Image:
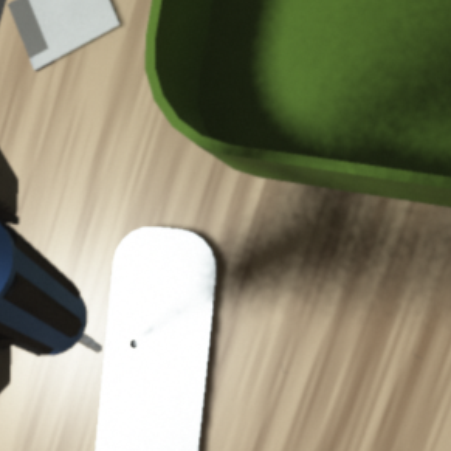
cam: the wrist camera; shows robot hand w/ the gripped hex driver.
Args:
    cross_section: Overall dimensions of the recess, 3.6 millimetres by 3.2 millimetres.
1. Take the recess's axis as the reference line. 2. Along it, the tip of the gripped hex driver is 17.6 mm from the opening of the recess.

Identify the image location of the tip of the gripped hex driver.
(98, 348)

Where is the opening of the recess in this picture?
(133, 343)

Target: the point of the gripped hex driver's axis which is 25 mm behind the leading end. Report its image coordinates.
(77, 335)

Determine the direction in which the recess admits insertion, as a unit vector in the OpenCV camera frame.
[0.24, -0.03, 0.97]

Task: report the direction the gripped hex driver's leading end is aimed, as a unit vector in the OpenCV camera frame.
[0.09, 0.22, 0.97]

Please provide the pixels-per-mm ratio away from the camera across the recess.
3.0

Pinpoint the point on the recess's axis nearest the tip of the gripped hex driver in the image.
(114, 350)

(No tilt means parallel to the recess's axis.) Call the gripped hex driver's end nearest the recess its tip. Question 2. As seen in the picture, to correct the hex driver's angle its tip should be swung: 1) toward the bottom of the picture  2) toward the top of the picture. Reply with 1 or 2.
2

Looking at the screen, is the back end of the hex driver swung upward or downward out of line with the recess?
upward

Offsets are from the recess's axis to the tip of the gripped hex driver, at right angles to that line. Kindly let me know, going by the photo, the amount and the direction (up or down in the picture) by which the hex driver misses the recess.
Up, 2.2 mm

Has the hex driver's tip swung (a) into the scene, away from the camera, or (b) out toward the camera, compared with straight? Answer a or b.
a

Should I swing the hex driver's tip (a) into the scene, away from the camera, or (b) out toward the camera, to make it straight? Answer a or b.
b

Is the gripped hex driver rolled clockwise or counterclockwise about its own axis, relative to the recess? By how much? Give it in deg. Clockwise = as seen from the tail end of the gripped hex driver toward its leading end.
Unclear from this view: somewhere between 18° clockwise and 21° counterclockwise. A closer look or another angle would help.

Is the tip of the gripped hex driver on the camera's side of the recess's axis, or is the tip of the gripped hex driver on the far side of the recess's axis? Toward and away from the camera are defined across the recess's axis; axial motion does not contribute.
Far side

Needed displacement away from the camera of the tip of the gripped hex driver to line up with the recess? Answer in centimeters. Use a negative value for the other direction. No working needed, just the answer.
-0.46
